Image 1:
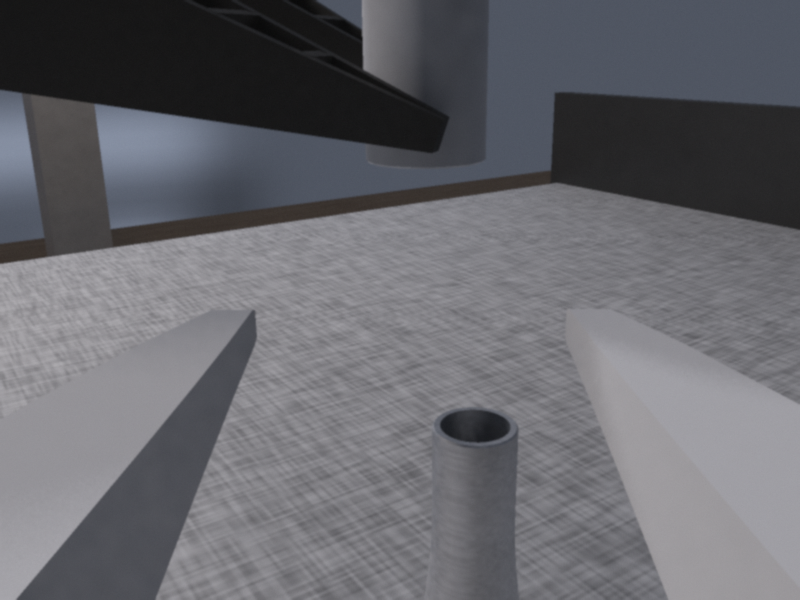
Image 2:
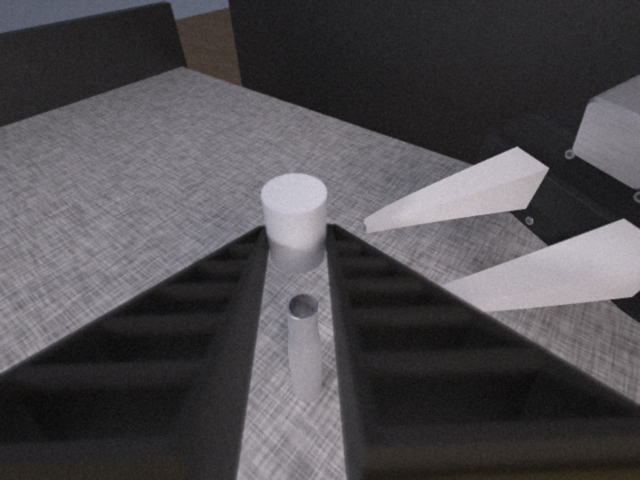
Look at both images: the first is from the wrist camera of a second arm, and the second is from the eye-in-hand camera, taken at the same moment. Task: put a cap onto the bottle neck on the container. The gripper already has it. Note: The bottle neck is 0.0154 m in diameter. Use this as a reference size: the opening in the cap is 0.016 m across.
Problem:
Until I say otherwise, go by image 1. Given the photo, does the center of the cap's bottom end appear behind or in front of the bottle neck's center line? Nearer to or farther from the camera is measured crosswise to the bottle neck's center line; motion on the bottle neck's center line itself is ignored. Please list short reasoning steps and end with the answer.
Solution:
Image 1: bottom at [425, 160], bottle neck at [475, 425]
Image 2: bottom at [298, 252], bottle neck at [301, 305]
Let g be the gap along the axis, d the offset away from image 1's camera, and s the offset to the right in image 1
s ≈ -8.8 mm
In image 1 it looks 42.3 mm out along the axis: 0.89 g + 0.46 d + 0.02 s = 42.3
In image 2 it looks -0.1 mm across the axis (right is positive): -0.98 d - 0.18 s = -0.1
Solving: g = 46.8 mm, d = 1.7 mm
So: behind
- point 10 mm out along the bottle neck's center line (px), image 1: [476, 373]
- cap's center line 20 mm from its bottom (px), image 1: [425, 30]
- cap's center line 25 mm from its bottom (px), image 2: [294, 197]
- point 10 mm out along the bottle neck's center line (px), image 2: [301, 292]
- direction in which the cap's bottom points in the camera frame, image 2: [0.00, 0.70, 0.72]
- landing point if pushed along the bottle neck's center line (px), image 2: [302, 321]
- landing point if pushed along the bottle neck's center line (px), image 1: [426, 420]
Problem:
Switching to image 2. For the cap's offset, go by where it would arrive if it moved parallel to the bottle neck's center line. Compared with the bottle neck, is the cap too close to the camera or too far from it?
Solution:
Too close
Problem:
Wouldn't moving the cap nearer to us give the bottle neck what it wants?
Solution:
No
